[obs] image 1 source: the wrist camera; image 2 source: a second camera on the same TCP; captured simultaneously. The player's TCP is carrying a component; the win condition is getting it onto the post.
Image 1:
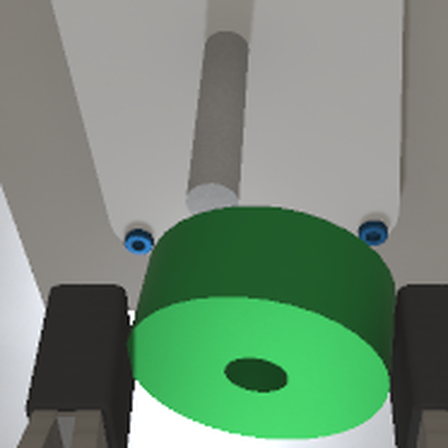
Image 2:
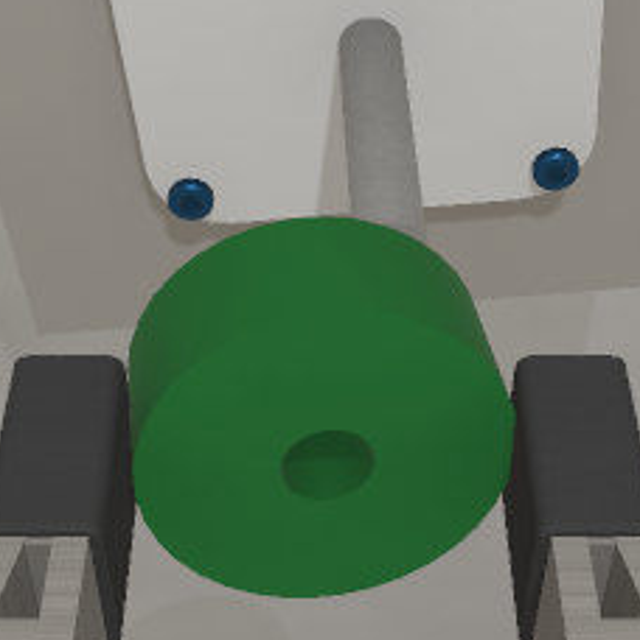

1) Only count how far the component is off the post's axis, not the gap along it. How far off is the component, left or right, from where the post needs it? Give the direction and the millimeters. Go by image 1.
9.4 mm right

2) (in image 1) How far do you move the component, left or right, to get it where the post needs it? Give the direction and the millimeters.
9.4 mm left

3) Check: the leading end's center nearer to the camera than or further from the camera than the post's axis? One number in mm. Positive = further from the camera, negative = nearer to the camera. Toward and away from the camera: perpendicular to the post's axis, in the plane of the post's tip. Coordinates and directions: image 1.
-0.6

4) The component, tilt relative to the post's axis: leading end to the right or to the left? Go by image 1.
right

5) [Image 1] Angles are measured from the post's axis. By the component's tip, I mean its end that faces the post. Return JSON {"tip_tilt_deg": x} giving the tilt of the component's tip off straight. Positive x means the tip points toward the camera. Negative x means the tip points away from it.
{"tip_tilt_deg": 6.2}
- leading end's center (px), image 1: (271, 285)
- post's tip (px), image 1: (212, 203)
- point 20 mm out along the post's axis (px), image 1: (203, 302)
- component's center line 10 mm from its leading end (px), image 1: (261, 345)
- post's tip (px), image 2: (390, 250)
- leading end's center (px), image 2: (306, 363)
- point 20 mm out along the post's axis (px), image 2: (404, 385)
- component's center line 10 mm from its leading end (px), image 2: (320, 430)
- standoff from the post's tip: 16.7 mm
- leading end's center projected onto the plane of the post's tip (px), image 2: (302, 252)
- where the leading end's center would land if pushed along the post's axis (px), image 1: (273, 204)
